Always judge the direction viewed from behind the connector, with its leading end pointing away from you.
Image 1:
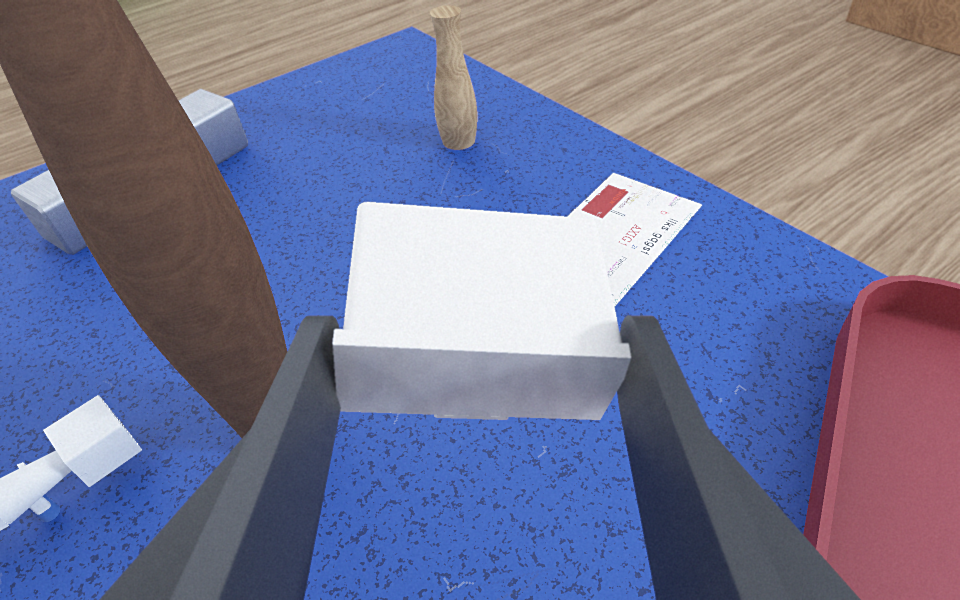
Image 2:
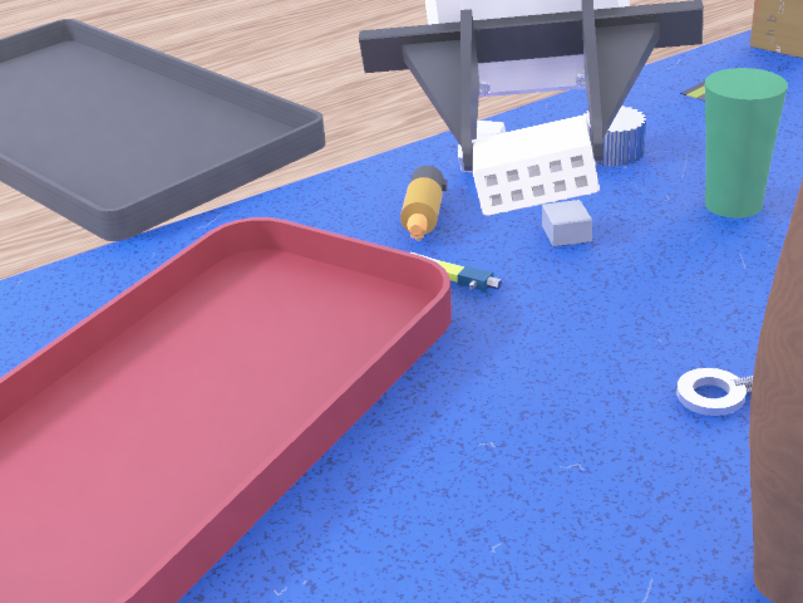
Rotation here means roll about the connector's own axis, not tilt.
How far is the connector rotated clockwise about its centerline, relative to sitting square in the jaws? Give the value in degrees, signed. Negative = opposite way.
+8
